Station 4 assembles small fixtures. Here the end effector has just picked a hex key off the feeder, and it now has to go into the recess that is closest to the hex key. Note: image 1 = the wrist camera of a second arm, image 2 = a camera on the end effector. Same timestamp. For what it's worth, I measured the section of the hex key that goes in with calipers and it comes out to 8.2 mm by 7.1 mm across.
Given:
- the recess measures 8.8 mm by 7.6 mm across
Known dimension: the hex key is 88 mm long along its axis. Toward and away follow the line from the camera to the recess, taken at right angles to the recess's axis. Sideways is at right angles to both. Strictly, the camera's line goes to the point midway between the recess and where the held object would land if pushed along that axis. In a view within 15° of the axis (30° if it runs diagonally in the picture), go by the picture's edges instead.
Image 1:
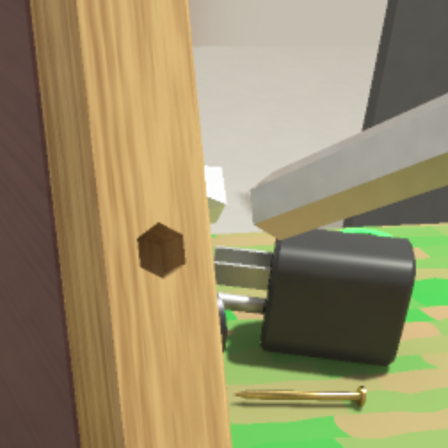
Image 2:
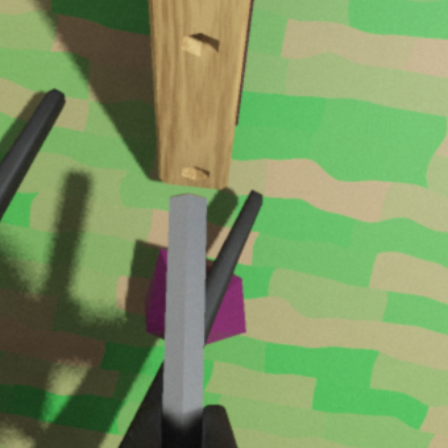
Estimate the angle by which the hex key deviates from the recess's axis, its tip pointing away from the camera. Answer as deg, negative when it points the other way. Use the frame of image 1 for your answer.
-5
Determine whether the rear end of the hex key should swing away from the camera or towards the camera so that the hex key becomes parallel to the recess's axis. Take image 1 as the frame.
towards
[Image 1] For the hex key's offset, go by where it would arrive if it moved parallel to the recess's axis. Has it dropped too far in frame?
Yes
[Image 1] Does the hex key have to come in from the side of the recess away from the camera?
Yes
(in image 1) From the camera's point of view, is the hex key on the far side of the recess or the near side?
The far side
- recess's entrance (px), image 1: (161, 250)
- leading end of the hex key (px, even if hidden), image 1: (274, 206)
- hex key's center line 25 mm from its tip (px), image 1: (416, 151)
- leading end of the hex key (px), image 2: (188, 199)
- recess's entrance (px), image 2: (200, 44)
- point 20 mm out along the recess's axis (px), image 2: (188, 133)
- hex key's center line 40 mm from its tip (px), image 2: (182, 406)
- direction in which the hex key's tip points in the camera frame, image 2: [0.04, -0.96, 0.28]
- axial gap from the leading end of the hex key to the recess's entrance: 33.6 mm
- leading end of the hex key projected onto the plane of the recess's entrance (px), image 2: (208, 47)
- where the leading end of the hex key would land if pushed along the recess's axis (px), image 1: (171, 254)
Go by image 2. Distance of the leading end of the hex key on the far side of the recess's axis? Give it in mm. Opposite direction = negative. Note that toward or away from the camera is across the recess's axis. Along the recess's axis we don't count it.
0.5
